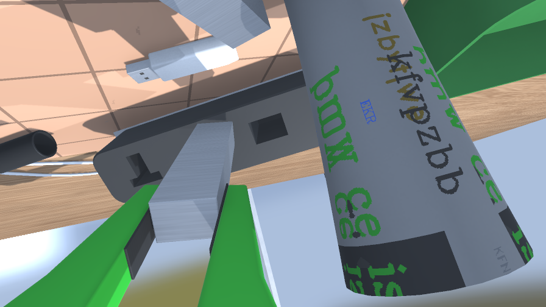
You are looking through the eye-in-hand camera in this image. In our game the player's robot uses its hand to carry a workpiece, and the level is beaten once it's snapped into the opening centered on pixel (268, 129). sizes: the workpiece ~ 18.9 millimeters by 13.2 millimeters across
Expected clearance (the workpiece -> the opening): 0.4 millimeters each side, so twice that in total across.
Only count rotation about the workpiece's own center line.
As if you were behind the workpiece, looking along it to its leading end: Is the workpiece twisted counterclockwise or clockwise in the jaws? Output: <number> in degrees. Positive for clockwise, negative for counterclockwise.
-3
